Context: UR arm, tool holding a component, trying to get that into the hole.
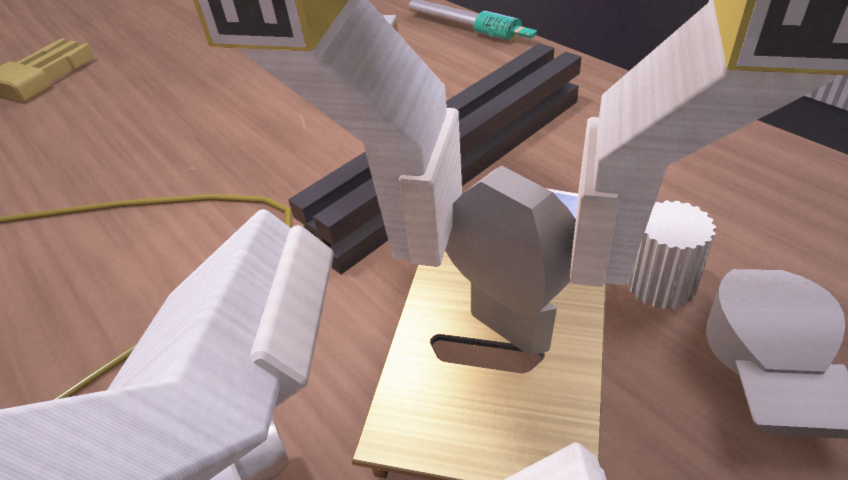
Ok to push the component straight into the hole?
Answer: No. Tilt the component's top 3° to the left, pivoting on its bottom. Turn it 30° anticlockwise, as seen from its top. Move the component 0.0048 m to the left and 0.0058 m nearer to the camera. Then slide it straight in.
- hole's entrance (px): (484, 353)
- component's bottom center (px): (504, 330)
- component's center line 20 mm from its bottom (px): (509, 275)
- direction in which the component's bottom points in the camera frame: [0.04, 0.71, 0.70]
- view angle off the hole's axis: 36°
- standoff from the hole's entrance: 0.0017 m
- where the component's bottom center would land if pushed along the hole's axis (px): (504, 334)
